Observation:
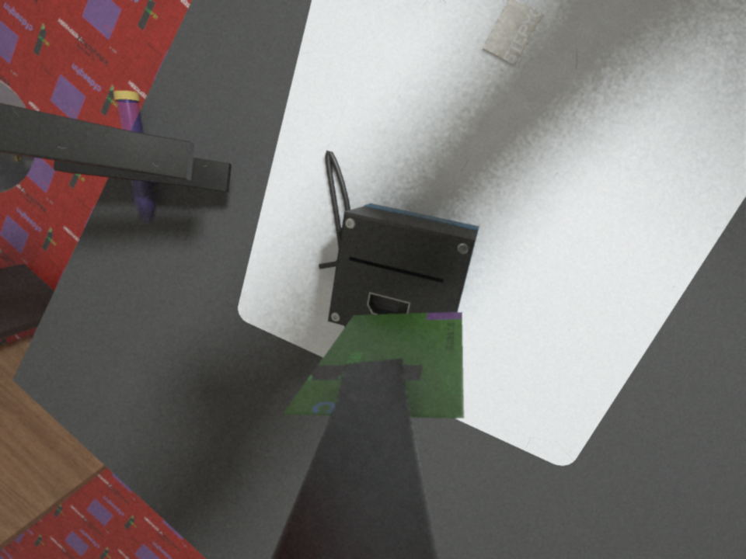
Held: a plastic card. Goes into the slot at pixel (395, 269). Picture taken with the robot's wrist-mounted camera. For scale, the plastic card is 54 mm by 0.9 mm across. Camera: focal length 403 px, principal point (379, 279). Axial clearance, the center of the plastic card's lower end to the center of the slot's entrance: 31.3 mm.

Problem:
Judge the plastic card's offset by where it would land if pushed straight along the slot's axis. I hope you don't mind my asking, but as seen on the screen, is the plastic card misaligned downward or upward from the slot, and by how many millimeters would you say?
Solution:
Downward, 15 mm

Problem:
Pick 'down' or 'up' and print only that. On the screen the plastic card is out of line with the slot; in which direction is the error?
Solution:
down

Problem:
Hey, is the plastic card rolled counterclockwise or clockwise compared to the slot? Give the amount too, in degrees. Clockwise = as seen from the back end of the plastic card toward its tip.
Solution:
Counterclockwise, 16°

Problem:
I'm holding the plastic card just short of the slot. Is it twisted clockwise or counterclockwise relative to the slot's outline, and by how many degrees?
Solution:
Counterclockwise, 16 degrees.

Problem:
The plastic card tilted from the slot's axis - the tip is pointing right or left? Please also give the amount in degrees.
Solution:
Left, 4°
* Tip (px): (406, 314)
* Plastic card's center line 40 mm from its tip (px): (394, 348)
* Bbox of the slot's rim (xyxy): [348, 256, 443, 283]
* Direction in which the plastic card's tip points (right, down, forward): [0.19, -0.26, 0.95]
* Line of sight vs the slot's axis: 18°
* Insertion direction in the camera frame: [0.25, -0.25, 0.93]
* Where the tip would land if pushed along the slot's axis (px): (417, 296)
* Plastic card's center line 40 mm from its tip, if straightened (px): (387, 347)
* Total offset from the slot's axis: 20 mm
